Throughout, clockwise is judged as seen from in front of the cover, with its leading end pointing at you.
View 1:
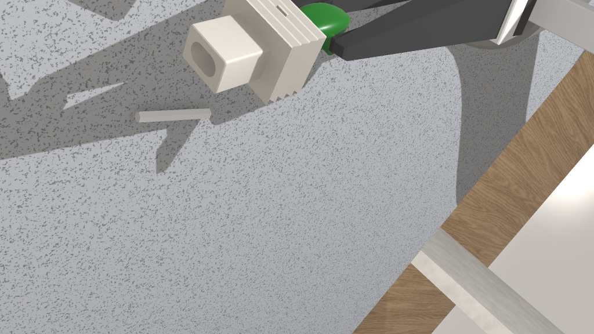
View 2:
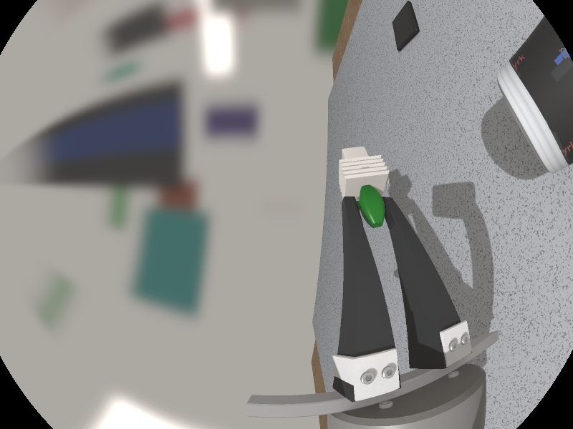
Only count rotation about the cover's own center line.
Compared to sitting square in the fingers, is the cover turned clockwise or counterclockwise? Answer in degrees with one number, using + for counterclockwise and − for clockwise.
-13
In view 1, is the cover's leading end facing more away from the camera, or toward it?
toward
